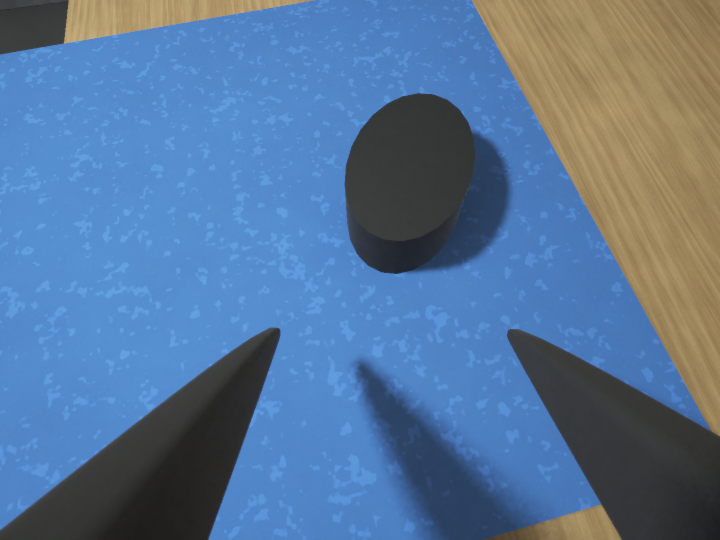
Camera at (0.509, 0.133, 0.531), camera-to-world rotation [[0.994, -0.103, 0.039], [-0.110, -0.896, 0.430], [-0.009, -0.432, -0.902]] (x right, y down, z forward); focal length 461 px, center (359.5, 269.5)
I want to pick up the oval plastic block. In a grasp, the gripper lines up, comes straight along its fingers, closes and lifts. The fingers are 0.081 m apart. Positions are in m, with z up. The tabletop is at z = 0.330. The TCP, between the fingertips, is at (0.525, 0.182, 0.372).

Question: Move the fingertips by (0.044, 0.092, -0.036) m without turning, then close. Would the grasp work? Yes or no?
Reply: No
